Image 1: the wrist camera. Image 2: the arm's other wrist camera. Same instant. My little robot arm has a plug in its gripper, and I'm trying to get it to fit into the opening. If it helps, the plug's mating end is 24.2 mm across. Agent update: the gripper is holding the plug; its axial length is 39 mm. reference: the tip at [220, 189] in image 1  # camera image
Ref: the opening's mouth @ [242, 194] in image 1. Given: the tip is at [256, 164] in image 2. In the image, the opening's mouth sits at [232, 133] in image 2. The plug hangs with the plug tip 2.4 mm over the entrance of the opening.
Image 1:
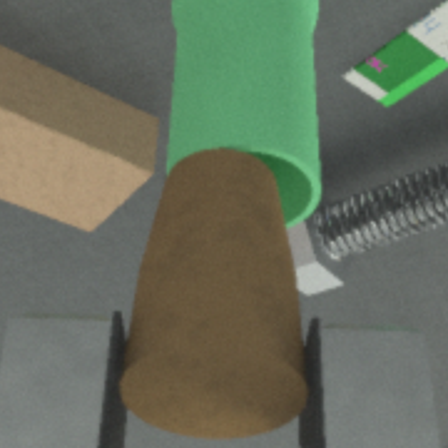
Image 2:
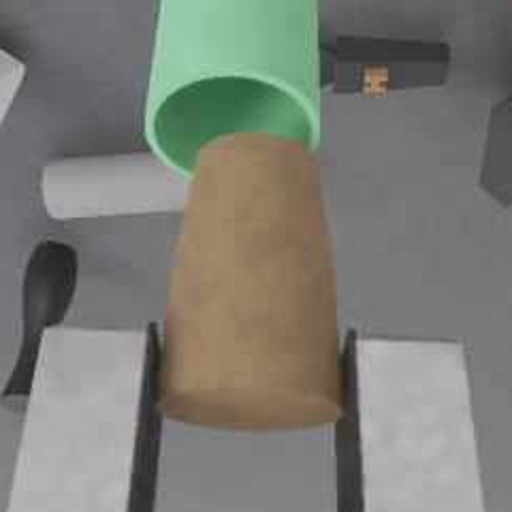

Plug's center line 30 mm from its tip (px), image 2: [250, 346]
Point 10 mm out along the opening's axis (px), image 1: [241, 242]
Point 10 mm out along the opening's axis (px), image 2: [229, 184]
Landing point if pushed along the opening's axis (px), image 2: [256, 153]
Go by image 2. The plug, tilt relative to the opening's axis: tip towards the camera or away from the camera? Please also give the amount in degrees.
Towards, 8 degrees
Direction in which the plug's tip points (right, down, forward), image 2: [0.04, -0.90, 0.43]
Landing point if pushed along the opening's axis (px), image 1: [220, 178]
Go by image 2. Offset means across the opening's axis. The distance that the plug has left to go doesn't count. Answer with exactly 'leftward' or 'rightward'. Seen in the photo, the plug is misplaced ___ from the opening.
rightward
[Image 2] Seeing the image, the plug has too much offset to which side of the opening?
The right
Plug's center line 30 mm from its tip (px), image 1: [215, 338]
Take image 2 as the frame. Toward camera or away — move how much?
4 mm toward the camera.
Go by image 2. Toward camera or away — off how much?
4 mm away from the camera.
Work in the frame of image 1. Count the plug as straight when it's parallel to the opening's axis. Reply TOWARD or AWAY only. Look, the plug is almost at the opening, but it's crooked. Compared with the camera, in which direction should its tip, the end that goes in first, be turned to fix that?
TOWARD
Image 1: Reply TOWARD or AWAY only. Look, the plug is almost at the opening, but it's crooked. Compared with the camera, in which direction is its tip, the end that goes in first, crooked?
AWAY
